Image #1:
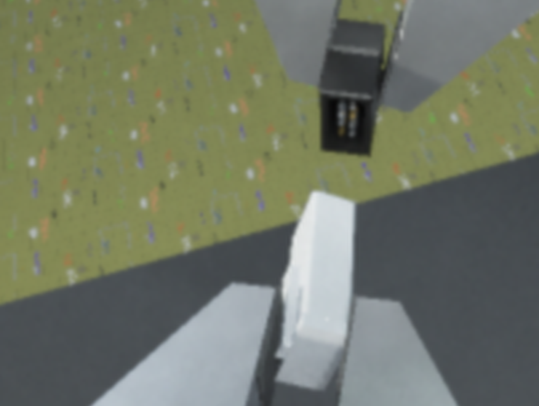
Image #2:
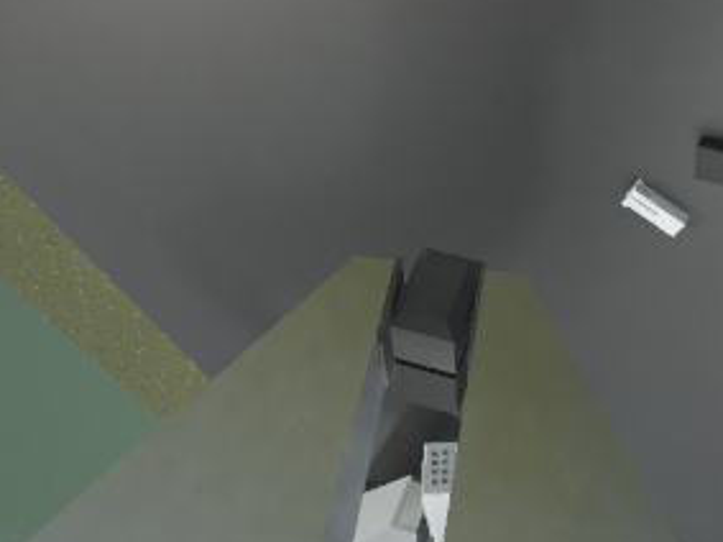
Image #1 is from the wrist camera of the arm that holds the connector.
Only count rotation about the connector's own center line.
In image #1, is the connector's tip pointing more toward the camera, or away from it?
away

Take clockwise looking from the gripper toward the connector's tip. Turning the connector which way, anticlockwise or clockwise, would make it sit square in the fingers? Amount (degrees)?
19° anticlockwise
